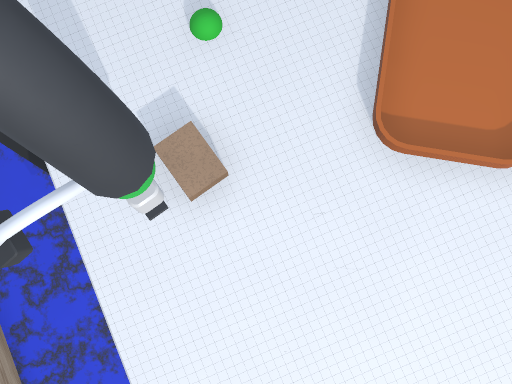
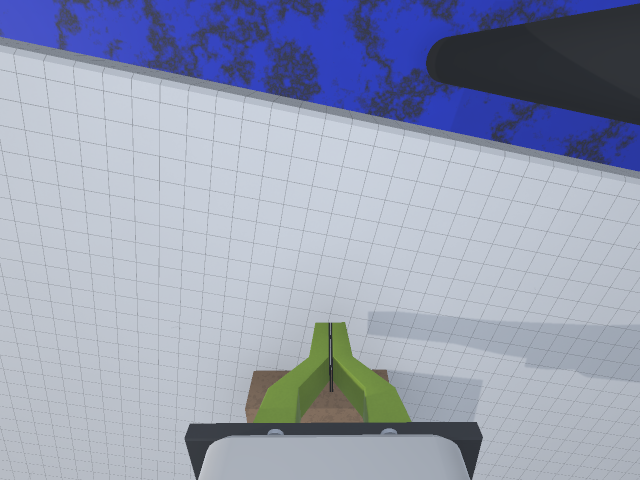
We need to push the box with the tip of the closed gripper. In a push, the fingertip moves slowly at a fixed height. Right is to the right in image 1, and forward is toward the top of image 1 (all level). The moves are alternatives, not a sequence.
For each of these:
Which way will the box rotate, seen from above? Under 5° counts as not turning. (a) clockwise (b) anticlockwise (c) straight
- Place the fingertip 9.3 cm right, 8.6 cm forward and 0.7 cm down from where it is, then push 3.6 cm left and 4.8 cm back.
c
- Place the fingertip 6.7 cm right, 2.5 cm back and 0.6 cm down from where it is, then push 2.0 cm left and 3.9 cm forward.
a
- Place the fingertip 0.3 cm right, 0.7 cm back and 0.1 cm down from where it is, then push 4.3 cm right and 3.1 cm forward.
c
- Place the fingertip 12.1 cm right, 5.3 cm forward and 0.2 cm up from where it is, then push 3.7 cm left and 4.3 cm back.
a
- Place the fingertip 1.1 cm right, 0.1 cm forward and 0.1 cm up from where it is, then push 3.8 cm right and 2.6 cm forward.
c
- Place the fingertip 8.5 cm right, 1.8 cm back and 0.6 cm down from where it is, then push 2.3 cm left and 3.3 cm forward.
c
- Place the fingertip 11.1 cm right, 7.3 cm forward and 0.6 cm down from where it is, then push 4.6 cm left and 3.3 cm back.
c
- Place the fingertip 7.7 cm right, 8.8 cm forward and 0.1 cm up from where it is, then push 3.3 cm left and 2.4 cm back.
b
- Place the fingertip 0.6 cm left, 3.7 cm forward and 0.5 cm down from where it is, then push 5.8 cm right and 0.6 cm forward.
a
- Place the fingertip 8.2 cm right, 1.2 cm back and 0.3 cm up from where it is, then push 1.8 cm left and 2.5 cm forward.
c
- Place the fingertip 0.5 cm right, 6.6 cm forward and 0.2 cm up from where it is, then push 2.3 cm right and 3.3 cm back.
b
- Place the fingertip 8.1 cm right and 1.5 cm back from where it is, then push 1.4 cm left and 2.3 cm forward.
c
